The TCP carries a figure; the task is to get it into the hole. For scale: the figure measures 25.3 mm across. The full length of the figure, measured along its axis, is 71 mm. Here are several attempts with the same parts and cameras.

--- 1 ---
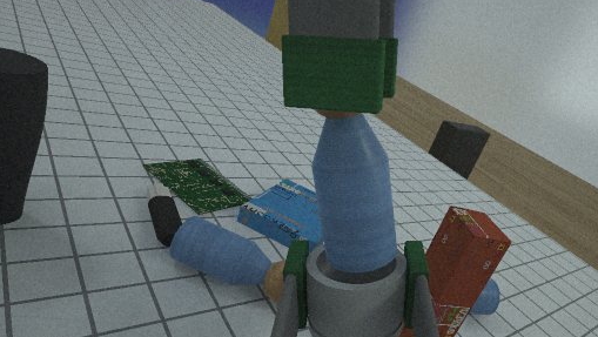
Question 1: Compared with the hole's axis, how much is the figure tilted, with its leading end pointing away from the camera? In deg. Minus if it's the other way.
-1
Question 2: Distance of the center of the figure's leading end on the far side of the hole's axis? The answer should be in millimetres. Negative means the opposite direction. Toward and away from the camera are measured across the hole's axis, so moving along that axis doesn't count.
-2

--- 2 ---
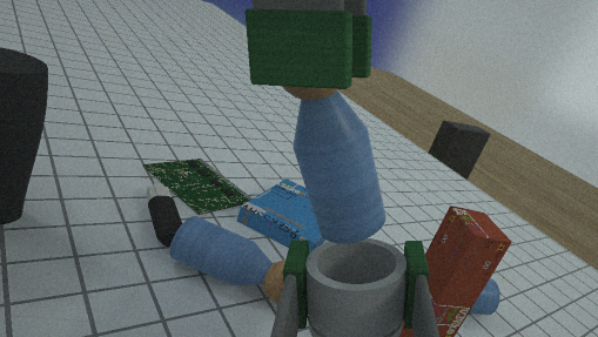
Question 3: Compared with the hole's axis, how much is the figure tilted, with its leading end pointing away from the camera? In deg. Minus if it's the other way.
+9
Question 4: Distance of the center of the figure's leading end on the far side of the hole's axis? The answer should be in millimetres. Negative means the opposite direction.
+8
